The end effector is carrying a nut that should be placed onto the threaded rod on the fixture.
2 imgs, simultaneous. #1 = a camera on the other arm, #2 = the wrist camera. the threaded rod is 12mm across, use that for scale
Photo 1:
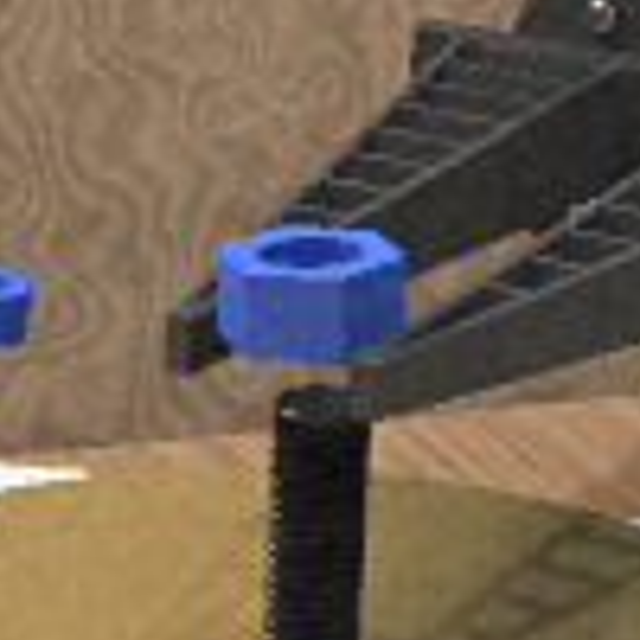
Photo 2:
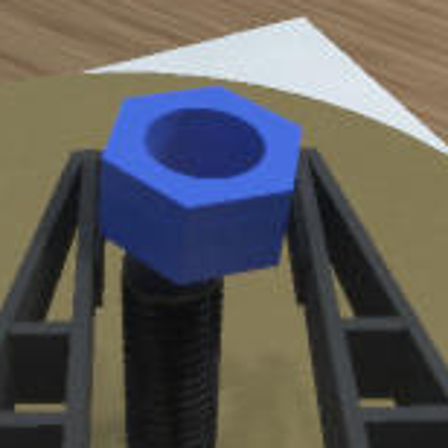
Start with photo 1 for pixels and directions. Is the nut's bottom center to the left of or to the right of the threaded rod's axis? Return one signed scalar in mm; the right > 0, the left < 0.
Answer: -2
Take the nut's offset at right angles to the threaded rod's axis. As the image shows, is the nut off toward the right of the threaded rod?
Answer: No
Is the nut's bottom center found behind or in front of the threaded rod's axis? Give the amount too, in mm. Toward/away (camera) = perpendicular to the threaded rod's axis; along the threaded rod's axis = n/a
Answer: Behind, 2 mm
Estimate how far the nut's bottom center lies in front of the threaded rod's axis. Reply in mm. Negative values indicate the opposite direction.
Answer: -2
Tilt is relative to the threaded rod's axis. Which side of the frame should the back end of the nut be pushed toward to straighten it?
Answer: Right
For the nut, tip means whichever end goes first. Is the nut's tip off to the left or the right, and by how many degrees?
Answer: The right, 4.2°
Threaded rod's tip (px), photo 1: (323, 401)
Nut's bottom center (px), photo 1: (312, 337)
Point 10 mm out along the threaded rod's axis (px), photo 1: (328, 319)
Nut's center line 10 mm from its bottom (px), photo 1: (310, 253)
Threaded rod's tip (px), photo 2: (172, 262)
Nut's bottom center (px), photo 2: (195, 219)
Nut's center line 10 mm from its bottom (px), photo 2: (204, 143)
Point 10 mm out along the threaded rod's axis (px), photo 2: (172, 193)
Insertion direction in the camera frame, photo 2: [0.01, 0.78, 0.63]
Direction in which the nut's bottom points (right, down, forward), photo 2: [-0.07, 0.78, 0.62]
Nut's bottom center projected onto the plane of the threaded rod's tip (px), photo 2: (194, 268)
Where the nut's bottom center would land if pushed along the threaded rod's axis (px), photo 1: (309, 394)
